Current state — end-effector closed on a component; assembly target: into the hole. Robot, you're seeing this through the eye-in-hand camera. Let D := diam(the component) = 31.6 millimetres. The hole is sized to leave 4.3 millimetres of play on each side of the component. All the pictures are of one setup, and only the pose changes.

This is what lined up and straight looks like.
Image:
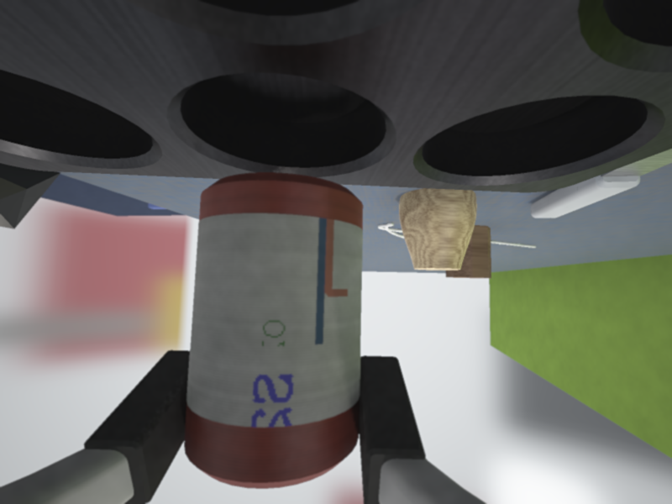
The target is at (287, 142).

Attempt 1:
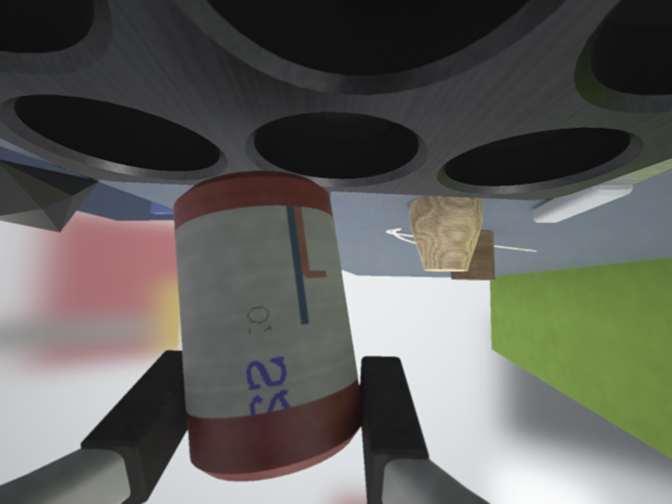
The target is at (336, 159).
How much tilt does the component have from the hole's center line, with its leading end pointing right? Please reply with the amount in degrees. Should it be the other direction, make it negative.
-10
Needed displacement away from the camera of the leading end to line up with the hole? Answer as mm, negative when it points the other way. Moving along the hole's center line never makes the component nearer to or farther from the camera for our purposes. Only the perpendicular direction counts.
8
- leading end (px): (255, 199)
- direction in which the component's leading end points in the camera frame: [-0.15, -0.97, 0.17]
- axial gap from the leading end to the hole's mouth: 14 mm

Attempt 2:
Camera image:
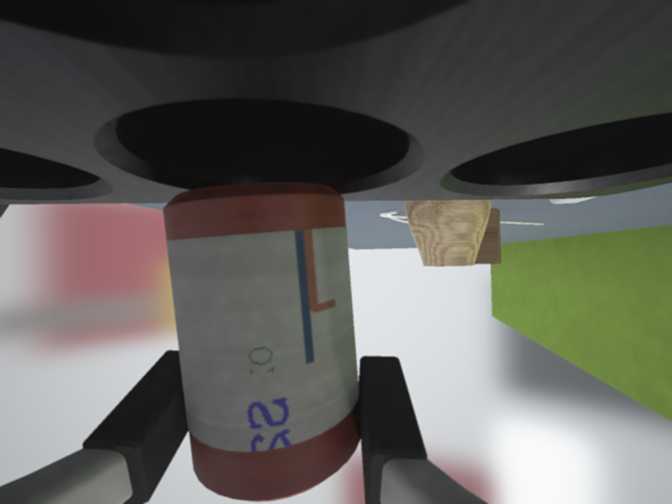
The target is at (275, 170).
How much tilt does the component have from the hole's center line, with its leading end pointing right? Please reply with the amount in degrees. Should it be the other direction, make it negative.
-4
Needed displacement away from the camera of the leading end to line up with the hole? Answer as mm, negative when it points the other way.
-11
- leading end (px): (258, 194)
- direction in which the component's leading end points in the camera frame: [-0.08, -0.99, -0.07]
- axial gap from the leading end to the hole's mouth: 2 mm
